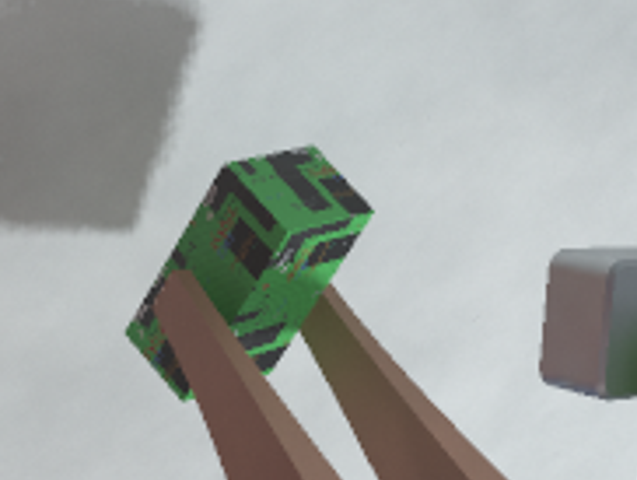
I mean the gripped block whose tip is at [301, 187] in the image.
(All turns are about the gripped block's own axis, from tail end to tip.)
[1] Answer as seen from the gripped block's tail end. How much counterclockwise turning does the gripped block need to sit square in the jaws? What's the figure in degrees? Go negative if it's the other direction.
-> 13
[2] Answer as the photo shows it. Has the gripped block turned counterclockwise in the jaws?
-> Yes
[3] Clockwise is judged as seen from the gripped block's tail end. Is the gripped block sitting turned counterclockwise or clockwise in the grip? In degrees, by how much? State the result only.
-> Clockwise, 13 deg
